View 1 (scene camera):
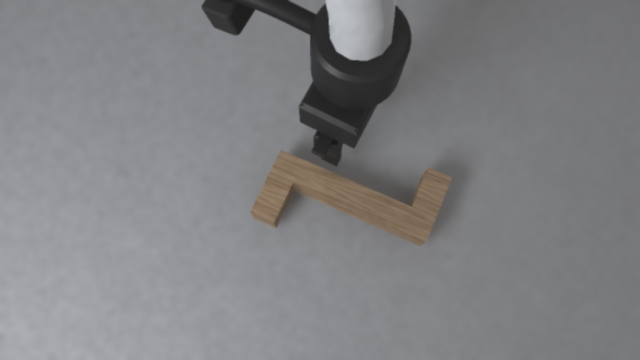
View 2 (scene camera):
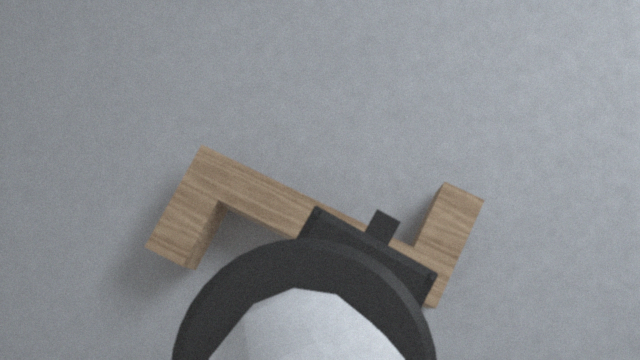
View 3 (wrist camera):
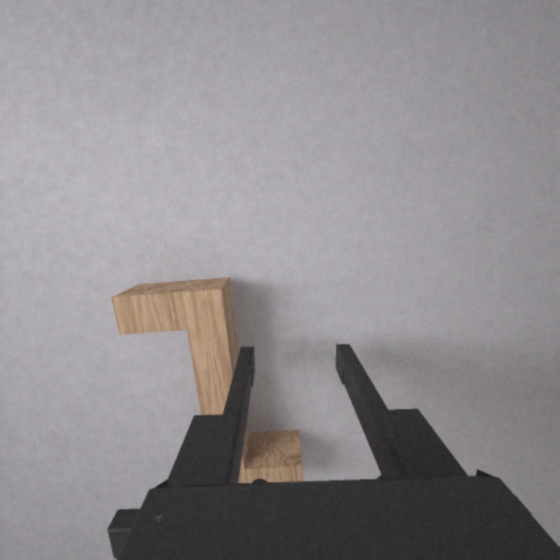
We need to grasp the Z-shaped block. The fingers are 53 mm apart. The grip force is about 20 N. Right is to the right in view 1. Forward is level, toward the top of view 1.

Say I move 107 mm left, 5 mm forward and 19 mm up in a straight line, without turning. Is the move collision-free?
Yes
